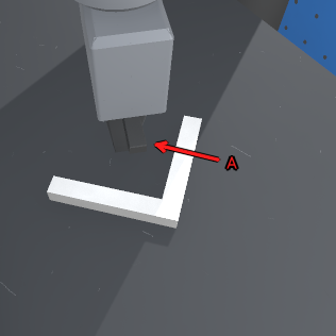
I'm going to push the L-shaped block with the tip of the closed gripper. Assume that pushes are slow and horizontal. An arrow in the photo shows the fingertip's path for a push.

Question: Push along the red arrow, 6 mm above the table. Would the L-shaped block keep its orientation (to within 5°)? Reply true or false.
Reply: false
